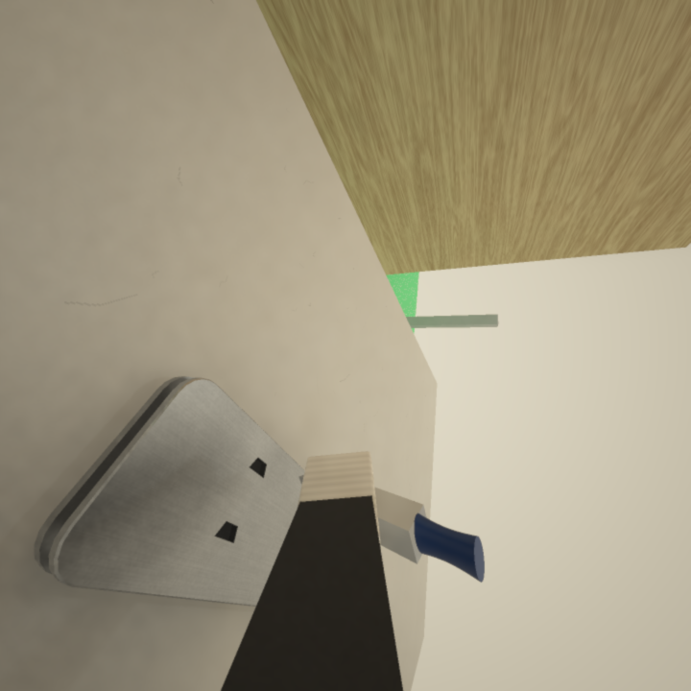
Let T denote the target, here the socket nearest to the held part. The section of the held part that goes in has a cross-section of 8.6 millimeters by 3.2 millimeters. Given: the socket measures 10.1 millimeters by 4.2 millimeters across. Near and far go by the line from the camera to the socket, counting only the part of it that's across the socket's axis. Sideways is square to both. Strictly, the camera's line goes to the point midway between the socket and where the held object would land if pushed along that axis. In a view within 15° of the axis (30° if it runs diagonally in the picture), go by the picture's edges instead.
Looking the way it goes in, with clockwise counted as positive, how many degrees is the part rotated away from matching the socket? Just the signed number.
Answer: +27

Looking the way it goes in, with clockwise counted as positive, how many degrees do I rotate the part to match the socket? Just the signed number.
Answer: -27

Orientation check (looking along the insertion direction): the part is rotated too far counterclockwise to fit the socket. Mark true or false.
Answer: False

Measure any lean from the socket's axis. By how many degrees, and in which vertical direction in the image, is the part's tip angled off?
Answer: 6° up

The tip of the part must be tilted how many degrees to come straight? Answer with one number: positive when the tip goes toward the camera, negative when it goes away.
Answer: +17°

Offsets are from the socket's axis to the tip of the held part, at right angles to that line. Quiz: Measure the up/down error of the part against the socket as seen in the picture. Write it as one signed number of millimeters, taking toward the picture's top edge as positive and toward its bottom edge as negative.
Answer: -2 mm

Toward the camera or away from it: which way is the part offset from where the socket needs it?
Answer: Away
